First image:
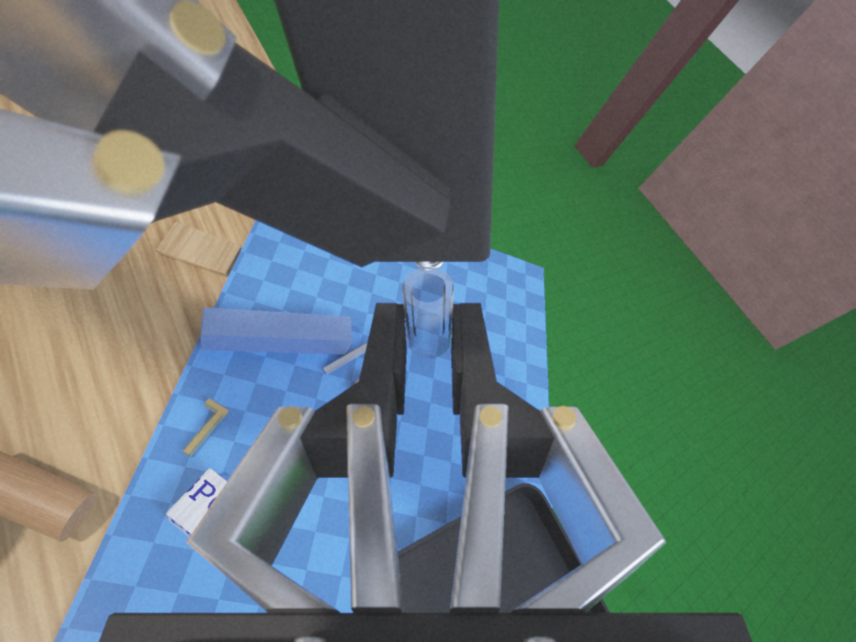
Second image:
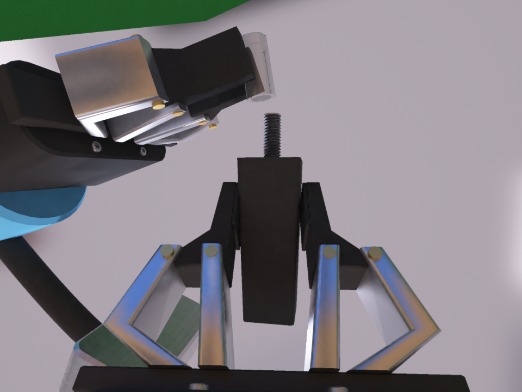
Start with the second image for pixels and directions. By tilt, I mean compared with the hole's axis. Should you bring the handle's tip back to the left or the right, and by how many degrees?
The left, 9°
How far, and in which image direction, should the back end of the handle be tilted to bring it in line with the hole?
9° to the right
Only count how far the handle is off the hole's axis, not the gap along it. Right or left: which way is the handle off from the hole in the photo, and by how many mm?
Right, 3.5 mm
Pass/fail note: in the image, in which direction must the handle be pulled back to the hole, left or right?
Left
